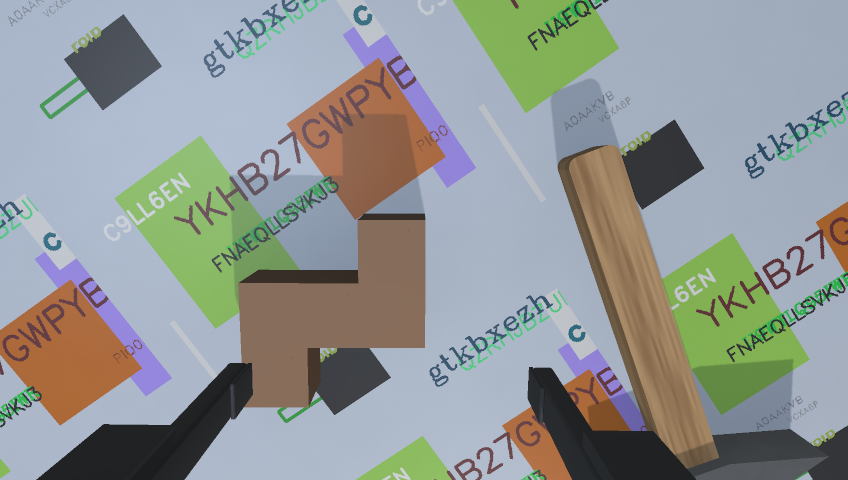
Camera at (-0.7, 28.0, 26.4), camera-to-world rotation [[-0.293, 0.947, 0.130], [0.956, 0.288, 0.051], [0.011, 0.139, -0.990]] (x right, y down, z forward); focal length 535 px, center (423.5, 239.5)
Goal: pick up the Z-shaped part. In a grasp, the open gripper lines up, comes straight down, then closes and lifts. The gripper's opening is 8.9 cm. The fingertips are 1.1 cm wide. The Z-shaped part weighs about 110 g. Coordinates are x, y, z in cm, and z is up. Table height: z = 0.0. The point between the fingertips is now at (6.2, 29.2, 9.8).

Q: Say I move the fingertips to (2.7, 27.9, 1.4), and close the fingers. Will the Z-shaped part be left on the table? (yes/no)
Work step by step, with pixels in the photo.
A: Open fingertips: (299, 231) and (489, 235)
Their height above the table: 1.4 cm
Way in: clear.
The fingers overlap it by 1.6 cm from their tips.
Width at the pads: 2.9 cm
Once gripped, the pads press on it head-on.
Weight: about 110 g
Center of mass: (337, 306), 4.5 cm horizontally from the middle of where it's gripped
The pads can hold that.
Answer: no

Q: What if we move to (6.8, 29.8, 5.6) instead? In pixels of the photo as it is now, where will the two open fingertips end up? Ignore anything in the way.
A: (297, 354) and (518, 357)
